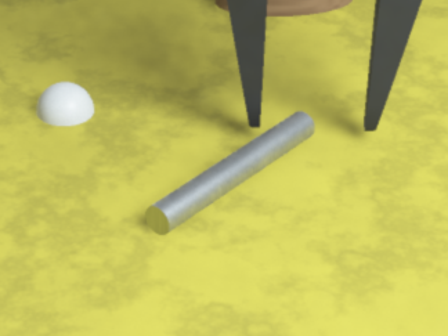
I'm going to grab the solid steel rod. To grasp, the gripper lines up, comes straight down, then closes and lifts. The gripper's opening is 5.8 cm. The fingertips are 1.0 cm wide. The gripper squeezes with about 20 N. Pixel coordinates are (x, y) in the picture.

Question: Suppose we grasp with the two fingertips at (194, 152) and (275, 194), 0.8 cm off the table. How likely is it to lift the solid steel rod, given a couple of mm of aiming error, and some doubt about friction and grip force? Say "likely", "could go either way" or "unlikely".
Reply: likely
